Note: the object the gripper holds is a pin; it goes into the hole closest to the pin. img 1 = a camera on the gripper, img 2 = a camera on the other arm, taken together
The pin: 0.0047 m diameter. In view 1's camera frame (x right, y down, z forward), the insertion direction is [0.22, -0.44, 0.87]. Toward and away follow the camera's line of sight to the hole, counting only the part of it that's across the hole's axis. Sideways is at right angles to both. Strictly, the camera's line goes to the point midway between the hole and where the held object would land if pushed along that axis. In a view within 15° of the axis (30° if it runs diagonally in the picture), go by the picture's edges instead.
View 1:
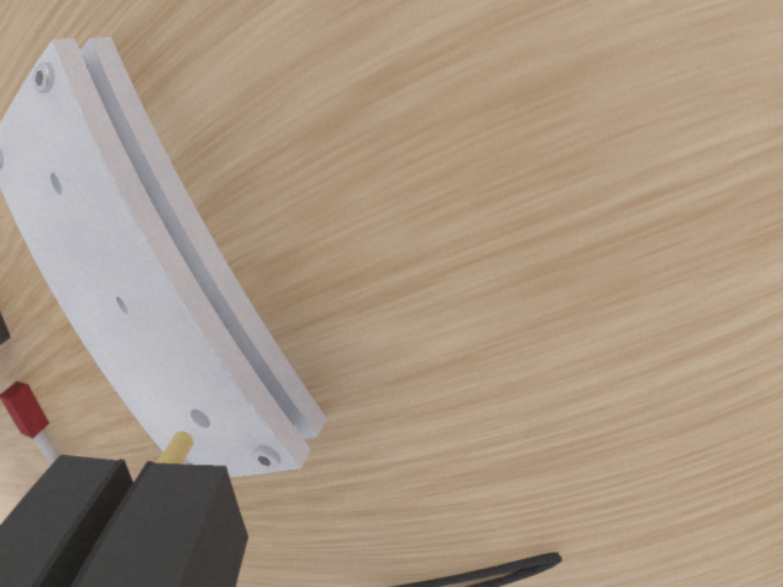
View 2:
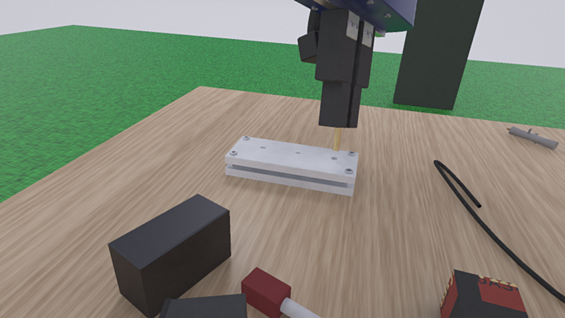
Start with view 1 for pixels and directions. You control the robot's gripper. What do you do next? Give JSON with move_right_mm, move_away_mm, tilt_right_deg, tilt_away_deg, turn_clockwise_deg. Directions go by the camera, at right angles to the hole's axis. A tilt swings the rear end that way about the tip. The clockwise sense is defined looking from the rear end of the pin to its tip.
{"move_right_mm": -0.2, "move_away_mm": -0.2, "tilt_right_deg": -5, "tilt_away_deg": 19, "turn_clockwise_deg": 0}
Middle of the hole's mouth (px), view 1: (200, 418)
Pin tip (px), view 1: (183, 440)
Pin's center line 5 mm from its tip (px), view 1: (175, 453)
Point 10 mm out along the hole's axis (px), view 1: (176, 448)
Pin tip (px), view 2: (335, 150)
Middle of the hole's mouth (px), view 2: (334, 158)
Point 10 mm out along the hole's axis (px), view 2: (335, 147)
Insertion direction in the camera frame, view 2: [-0.04, 0.88, 0.47]
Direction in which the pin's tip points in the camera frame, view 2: [-0.09, 0.99, 0.14]
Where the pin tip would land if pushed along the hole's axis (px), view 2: (334, 158)
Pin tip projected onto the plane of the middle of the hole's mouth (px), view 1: (200, 419)
